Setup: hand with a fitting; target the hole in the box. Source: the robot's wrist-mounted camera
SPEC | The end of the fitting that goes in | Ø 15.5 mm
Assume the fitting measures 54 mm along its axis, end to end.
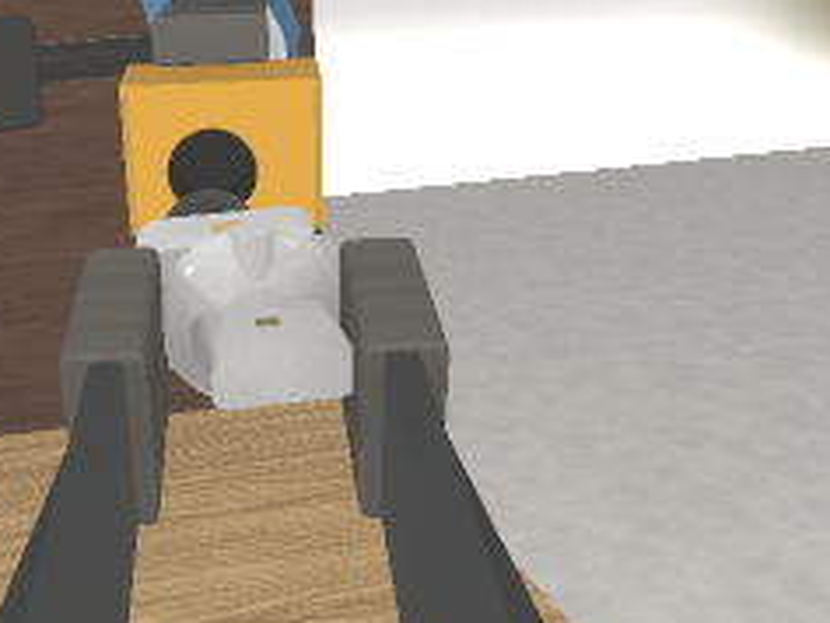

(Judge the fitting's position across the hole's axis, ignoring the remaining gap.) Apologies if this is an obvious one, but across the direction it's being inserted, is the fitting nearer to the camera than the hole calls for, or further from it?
nearer

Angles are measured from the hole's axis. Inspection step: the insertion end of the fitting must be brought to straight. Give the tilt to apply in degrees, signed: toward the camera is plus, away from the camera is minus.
2°

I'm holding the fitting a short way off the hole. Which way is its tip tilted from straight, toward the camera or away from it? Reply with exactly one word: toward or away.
away

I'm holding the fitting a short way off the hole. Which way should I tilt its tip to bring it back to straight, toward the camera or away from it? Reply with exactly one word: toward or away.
toward

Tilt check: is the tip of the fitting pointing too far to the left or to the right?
left

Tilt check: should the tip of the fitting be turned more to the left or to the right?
right
